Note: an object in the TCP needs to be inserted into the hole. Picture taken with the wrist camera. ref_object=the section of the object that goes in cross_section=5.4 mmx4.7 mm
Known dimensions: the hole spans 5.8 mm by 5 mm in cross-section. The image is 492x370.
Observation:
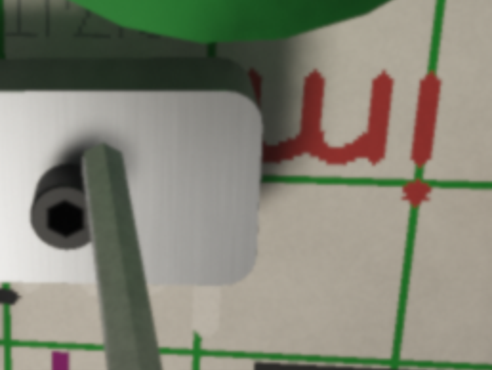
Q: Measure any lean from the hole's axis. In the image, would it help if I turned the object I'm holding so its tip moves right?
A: Yes
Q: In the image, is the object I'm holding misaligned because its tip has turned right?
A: No
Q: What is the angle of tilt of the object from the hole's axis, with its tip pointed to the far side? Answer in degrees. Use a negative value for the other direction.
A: -8.2
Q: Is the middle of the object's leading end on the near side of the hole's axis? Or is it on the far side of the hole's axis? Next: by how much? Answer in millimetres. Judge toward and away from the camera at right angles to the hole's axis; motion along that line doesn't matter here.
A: Near side, 12.1 mm
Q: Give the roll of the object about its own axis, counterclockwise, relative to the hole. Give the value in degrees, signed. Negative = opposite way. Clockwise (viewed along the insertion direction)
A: -3.2
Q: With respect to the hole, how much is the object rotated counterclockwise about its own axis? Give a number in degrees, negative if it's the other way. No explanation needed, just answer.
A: -3.2
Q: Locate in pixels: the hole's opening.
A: (65, 218)
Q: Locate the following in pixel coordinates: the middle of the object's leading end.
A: (102, 160)
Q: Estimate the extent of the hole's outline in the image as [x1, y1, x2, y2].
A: [46, 200, 84, 237]
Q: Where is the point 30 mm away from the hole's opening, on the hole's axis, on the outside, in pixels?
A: (44, 340)
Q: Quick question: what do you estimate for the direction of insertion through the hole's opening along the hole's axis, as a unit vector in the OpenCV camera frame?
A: [0.13, -0.35, 0.93]
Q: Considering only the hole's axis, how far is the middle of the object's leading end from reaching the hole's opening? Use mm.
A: 7.2 mm
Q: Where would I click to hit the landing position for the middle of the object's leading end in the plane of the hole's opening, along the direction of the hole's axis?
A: (104, 138)
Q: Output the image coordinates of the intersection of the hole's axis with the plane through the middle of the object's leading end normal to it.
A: (61, 243)
